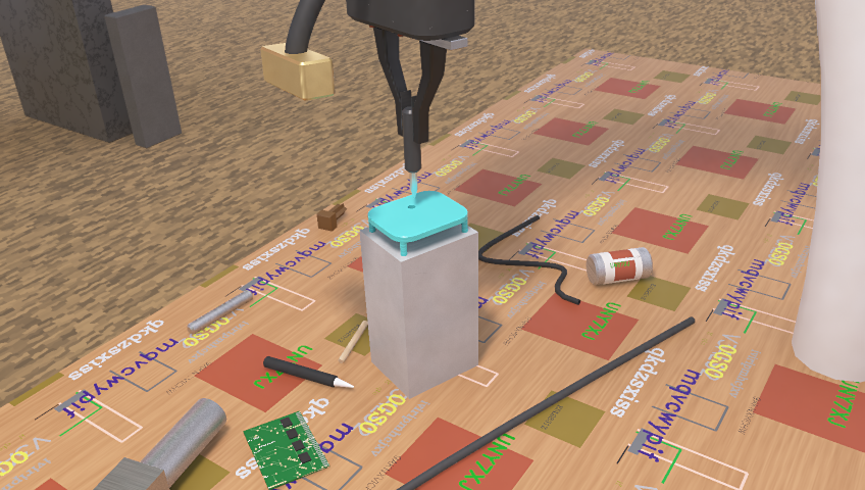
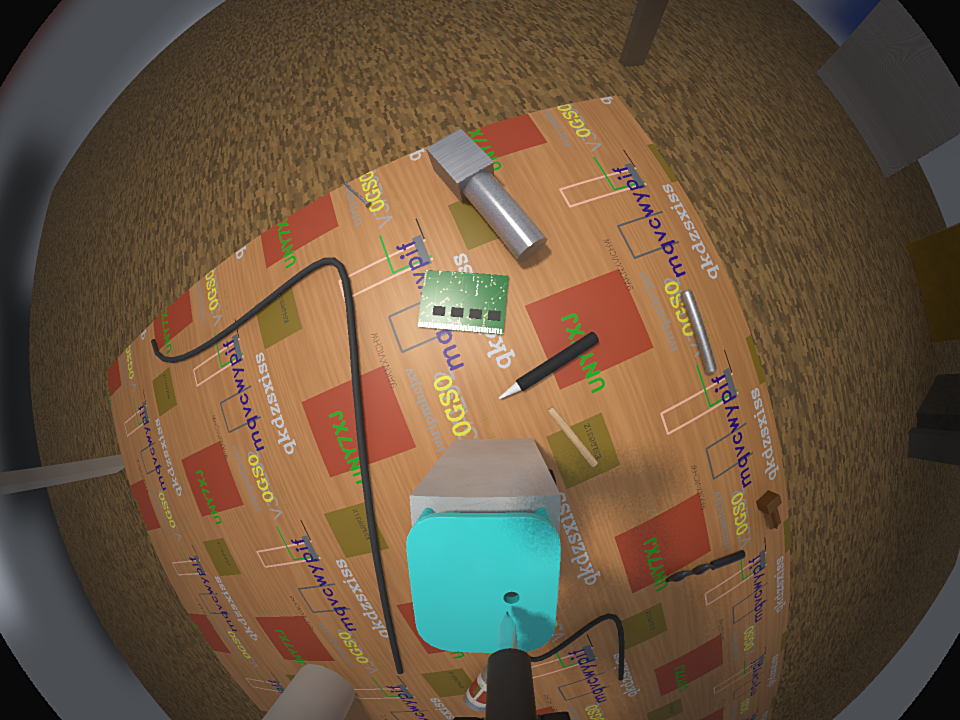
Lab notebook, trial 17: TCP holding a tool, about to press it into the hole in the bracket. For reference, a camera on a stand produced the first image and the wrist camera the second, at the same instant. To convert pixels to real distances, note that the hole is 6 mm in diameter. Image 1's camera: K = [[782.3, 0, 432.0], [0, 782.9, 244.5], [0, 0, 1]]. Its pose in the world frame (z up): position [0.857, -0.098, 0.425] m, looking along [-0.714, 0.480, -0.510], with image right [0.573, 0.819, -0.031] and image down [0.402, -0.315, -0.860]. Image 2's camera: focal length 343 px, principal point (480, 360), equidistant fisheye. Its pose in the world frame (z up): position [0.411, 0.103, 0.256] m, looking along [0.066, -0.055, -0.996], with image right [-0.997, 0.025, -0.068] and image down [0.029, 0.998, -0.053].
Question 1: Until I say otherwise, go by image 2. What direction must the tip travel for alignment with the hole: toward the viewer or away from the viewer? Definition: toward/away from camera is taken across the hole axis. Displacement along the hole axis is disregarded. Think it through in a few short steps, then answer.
Image 2: tip at (506, 612), hole at (511, 597)
Image 1: tip at (414, 198), hole at (411, 206)
Let g be the gap along the axis, d the offset away from image 2's camera, and s the offset to the right in image 2
s ≈ -1.7 mm
In image 2 it looks 5.6 mm out along the axis: 0.6 g + 0.8 d + 0.01 s = 5.6
In image 1 it looks 5.9 mm out along the axis: 0.88 g + 0.25 d + 0.39 s = 5.9
Solving: g = 6.9 mm, d = 1.8 mm
So: Toward
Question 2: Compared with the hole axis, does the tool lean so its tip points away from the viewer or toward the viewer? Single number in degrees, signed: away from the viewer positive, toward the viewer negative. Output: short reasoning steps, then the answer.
Tip at (506, 612)
30 mm back along its center line: (509, 672)
If it were straight, that would be at (506, 670)
The difference has a component of 1.6 px away from the viewer
At about 2.02 px/mm, that's 1.6 / 2.02 = 0.8 mm
Its rear end leans asin(0.8 / 30) = 2° that way, so its tip points toward the viewer
So: -2
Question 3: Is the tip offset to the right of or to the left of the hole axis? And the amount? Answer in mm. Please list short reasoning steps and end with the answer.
Tip at (506, 612), hole at (511, 597)
Gap along the axis ≈ 6.9 mm
Pushed straight in, it lands at (506, 601)
Its miss has a component of 4.6 px to the left
Scale that way ≈ 2.7 px/mm
Offset = 4.6 / 2.7 = 1.7 mm
So: 1.7 mm left
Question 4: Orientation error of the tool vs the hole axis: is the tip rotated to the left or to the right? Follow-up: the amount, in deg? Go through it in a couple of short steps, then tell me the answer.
Tip at (506, 612)
30 mm back along its center line: (509, 672)
If it were straight, that would be at (506, 670)
The difference has a component of 2.9 px to the right
At about 3.54 px/mm, that's 2.9 / 3.54 = 0.8 mm
Its rear end leans asin(0.8 / 30) = 2° that way, so its tip points to the left
So: 2 degrees left
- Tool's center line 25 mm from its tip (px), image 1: (413, 168)
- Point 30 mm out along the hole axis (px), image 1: (409, 171)
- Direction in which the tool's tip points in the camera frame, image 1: [0.03, 0.88, 0.48]
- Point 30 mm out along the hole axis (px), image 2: (512, 651)
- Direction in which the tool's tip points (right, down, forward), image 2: [0.04, 0.03, 1.00]
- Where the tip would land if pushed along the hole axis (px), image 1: (414, 206)
